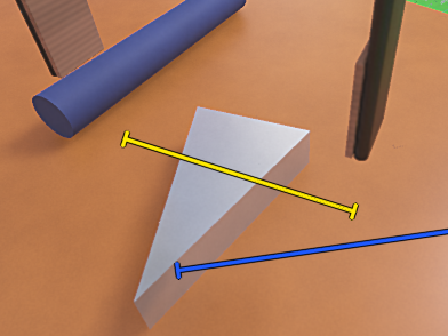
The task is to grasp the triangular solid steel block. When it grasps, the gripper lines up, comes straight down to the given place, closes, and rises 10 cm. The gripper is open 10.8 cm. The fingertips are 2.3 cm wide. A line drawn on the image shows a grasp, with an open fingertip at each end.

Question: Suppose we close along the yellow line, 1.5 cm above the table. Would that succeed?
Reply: Yes
